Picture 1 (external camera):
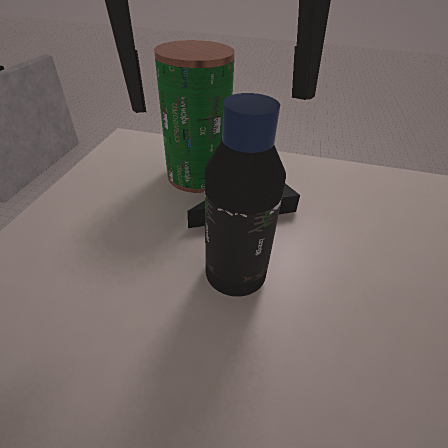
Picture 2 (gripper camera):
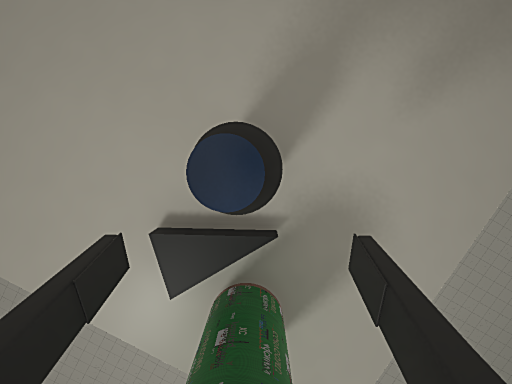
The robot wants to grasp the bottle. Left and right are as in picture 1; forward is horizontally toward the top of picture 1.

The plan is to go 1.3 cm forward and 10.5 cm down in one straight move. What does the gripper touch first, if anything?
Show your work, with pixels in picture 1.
Path of the gripper's tip: (226, 104) to (221, 221)
Height above the table: 11.7 cm to 1.1 cm
After 9.4 cm, the body of the gripper hits the bottle at (233, 111).
Answer: The bottle
